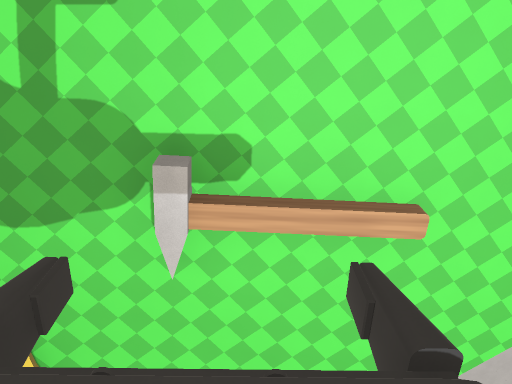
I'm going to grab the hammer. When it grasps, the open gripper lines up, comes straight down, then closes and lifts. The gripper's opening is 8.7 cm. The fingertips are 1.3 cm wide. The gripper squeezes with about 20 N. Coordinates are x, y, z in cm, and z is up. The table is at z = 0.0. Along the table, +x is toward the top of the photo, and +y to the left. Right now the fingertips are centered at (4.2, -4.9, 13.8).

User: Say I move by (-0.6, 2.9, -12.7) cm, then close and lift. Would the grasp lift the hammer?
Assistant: Yes
